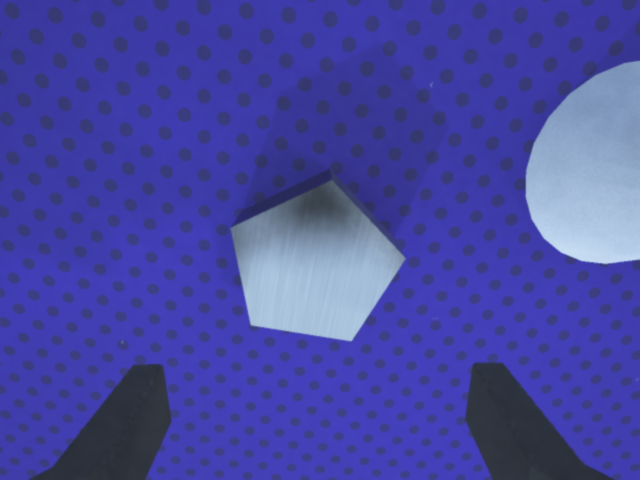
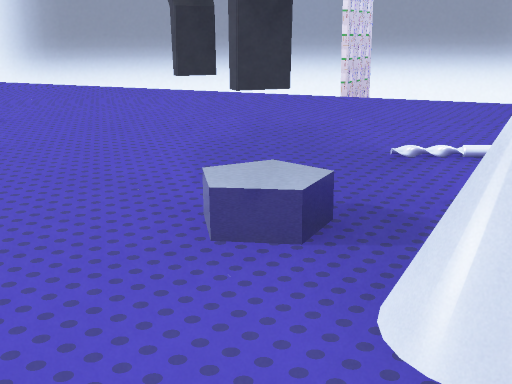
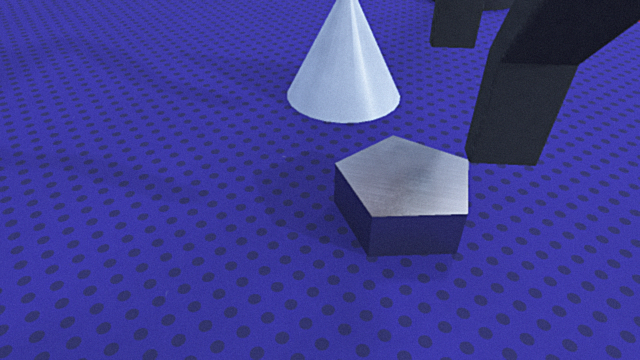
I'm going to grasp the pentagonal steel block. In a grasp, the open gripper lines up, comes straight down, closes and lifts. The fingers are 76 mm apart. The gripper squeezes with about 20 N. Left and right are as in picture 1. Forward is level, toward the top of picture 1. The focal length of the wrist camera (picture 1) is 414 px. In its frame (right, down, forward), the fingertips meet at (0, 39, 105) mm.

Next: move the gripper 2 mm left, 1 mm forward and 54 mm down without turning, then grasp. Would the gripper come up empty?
No

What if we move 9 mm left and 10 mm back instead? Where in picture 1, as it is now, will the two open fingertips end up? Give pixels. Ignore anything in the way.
(139, 426) and (431, 425)

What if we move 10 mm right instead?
(206, 394) and (506, 392)

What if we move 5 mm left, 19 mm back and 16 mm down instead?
(175, 410) and (425, 408)

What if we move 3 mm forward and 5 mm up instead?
(158, 400) and (477, 398)

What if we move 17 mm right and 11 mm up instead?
(226, 428) and (560, 426)

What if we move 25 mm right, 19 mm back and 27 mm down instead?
(277, 386) and (508, 384)
